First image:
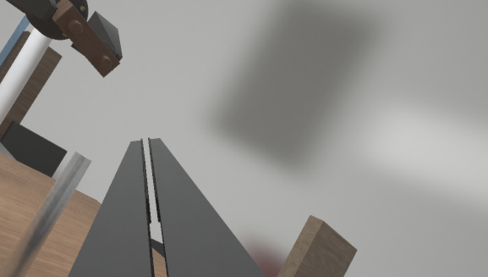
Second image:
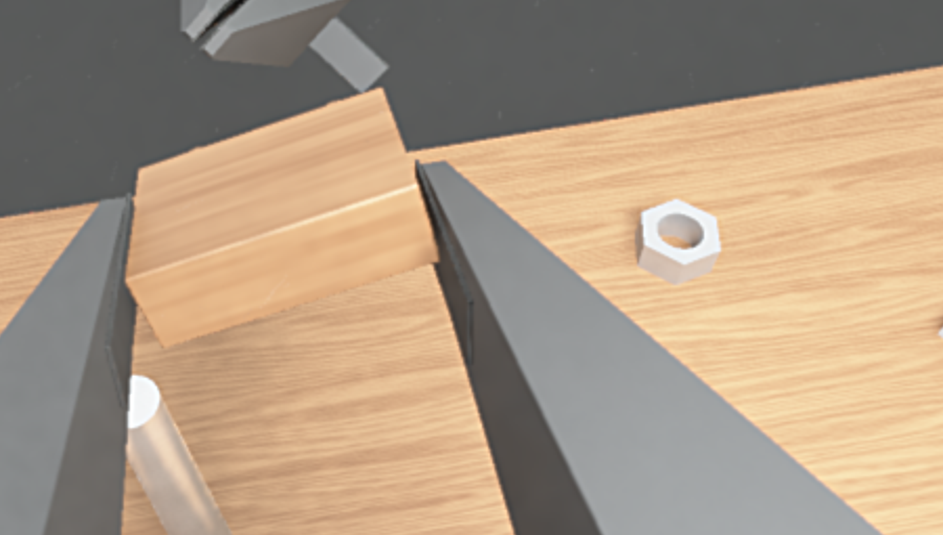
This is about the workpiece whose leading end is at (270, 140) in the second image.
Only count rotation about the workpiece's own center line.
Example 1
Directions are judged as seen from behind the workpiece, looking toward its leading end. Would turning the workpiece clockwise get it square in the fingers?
Yes
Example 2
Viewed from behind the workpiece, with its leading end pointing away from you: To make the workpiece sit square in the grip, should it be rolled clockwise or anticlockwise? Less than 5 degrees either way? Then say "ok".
Clockwise
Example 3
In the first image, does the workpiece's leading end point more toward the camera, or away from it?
Toward
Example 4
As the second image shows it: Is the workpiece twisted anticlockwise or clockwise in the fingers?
Anticlockwise
